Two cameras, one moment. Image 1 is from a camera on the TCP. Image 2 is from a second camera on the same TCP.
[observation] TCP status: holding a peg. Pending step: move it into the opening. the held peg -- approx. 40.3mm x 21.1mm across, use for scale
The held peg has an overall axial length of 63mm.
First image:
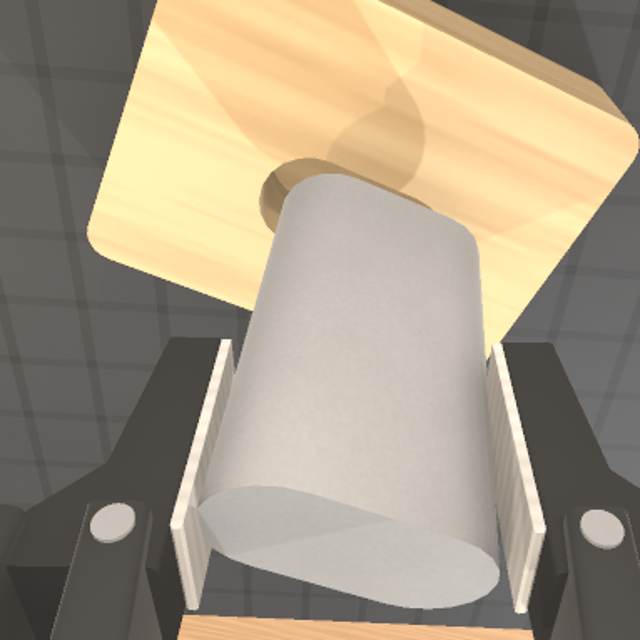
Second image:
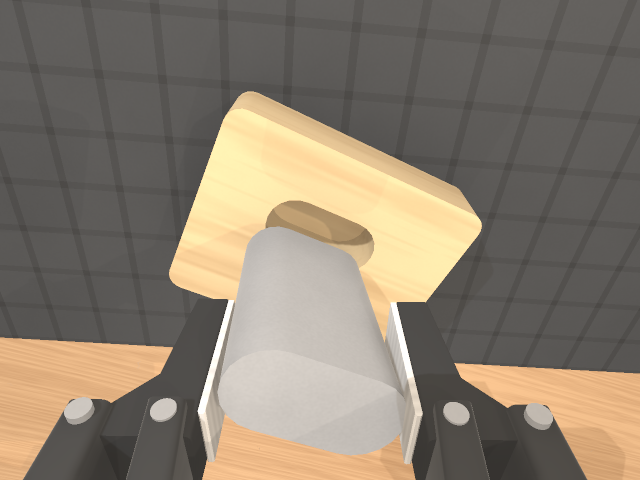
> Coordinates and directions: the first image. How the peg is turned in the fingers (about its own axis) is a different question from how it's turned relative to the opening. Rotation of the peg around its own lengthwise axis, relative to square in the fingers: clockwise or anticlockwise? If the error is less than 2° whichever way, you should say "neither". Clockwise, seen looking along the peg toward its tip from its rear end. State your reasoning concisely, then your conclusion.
Across its tip, its midline runs from [286, 198] to [470, 273]
Square in the fingers, that would run from [280, 230] to [483, 243]
So it's rolled about 24° clockwise
Answer: Clockwise

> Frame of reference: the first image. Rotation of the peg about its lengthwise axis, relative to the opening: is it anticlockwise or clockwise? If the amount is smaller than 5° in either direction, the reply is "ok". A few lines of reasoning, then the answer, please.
Across its tip, its midline runs from [286, 198] to [470, 273]
Matched to the opening, that would run from [286, 198] to [470, 273]
So it's rolled about 0°
Answer: ok

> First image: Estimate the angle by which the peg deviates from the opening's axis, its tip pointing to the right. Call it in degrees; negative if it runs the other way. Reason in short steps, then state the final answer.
Tip at [381, 237]
50 mm back along its center line: [358, 463]
If it were straight, that would be at [385, 431]
The difference has a component of 25.9 px to the left
At about 7.26 px/mm, that's 25.9 / 7.26 = 3.6 mm
Its rear end leans asin(3.6 / 50) = 4° that way, so its tip points to the right
Answer: 4

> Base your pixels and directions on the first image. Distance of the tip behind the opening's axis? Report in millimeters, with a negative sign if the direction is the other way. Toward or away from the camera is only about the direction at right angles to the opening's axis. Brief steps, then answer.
The first image: tip at [381, 237], opening at [352, 222]
The second image: tip at [303, 265], opening at [320, 237]
Let g be the gap along the axis, d the offset away from the first image's camera, and s the offset to the right in the first image
s ≈ 5.8 mm
In the first image it looks 2.7 mm out along the axis: 0.51 g + 0.86 d - 0.03 s = 2.7
In the second image it looks 9.5 mm out along the axis: 0.52 g - 0.85 d - 0.02 s = 9.5
Solving: g = 12.2 mm, d = -3.9 mm
Answer: -3.9

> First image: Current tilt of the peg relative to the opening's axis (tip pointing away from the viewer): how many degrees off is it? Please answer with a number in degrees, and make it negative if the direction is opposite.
-8

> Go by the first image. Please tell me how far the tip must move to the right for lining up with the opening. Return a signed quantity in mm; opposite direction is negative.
-5.8

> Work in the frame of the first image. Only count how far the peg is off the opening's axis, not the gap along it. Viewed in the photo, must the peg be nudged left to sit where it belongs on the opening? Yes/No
Yes
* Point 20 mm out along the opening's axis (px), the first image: [350, 275]
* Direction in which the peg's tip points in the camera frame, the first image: [0.07, -0.64, 0.77]
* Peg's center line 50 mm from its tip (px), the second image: [312, 364]
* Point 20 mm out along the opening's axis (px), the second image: [320, 270]
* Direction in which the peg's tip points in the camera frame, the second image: [-0.08, -0.40, 0.91]
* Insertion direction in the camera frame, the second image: [0.00, -0.52, 0.85]
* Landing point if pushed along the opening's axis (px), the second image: [304, 246]
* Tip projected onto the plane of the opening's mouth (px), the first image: [380, 206]
